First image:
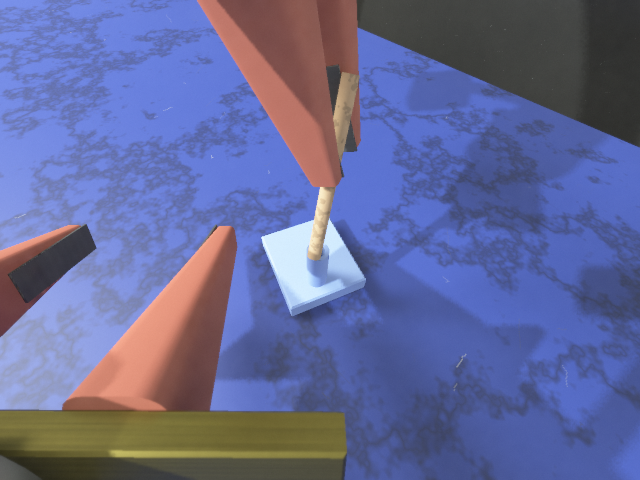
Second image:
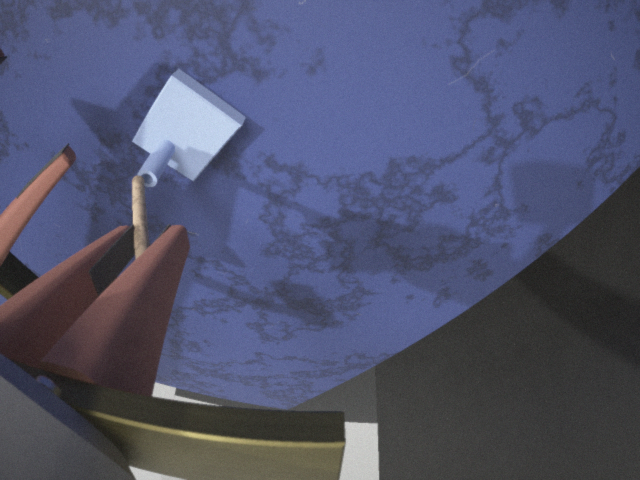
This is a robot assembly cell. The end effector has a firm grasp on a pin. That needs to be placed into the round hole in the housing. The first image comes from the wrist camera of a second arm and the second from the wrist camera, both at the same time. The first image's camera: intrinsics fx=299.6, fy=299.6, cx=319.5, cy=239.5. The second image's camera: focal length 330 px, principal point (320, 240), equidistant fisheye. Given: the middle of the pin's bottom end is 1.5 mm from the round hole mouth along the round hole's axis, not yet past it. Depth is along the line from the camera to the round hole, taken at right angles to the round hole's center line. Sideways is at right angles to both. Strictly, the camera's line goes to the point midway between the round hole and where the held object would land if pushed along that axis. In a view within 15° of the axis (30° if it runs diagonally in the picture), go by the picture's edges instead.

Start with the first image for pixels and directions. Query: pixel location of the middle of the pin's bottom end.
(314, 256)

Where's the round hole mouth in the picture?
(317, 251)

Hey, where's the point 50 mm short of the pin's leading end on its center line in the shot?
(338, 135)

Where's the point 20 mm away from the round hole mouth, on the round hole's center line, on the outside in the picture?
(319, 222)

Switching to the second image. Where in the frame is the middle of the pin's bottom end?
(138, 180)

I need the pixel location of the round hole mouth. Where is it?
(146, 178)

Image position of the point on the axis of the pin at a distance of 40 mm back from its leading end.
(141, 240)

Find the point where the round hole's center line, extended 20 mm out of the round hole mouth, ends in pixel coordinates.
(129, 209)

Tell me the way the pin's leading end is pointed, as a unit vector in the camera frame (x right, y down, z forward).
[-0.43, -0.67, 0.60]

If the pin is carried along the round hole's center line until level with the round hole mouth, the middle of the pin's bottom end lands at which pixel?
(139, 178)

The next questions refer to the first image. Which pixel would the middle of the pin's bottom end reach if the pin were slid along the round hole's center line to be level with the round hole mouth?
(313, 258)

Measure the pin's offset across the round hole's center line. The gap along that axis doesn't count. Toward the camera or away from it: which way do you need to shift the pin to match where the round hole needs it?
Away

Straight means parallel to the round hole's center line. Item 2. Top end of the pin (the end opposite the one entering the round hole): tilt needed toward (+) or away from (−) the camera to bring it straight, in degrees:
26°

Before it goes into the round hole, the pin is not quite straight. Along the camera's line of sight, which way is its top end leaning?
Away from the camera

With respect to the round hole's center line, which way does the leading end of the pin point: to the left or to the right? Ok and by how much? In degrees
Left, 8 deg
